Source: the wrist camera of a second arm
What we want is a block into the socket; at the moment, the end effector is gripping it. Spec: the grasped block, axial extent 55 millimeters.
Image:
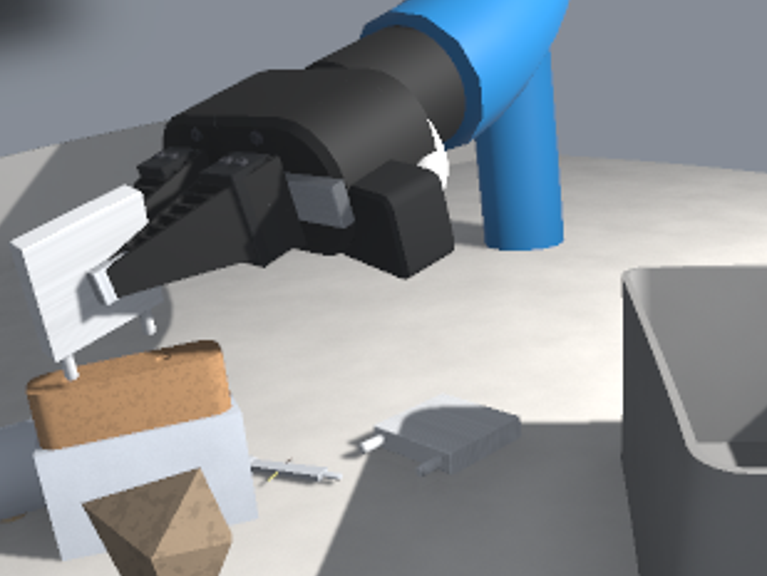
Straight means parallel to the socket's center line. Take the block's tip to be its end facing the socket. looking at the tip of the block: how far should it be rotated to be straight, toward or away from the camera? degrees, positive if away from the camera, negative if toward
-20°
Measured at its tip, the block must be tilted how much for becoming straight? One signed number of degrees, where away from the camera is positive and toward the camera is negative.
-20°
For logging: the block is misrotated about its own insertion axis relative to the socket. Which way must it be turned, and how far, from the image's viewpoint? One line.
clockwise 28 degrees
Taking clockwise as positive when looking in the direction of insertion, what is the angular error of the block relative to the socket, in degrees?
-28°
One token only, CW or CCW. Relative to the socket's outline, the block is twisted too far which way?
CCW
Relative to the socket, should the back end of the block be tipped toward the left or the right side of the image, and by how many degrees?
Toward the right side, 2 degrees
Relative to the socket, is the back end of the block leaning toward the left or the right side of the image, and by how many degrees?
Toward the left side, 2 degrees
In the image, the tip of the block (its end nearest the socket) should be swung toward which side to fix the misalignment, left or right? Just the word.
left
